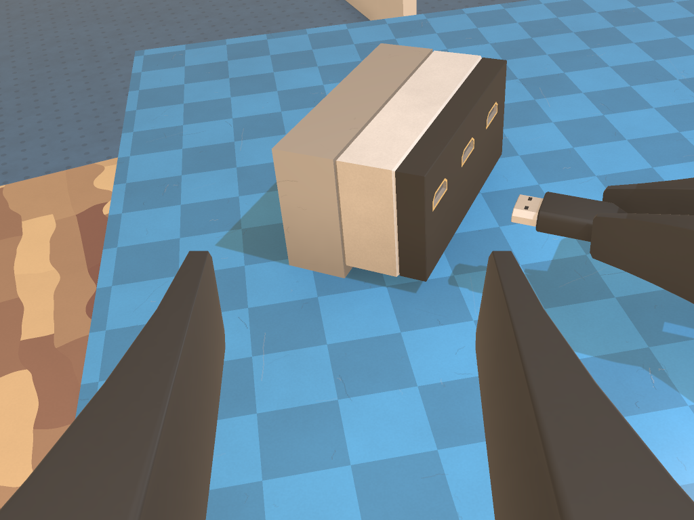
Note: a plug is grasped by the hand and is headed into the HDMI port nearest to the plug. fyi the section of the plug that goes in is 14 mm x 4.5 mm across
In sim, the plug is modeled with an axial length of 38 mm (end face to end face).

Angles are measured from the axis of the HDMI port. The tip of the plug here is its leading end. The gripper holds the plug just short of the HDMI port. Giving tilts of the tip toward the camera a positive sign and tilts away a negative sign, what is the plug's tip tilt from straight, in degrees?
+3.4°
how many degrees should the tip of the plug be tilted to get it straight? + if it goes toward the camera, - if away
-3.4°
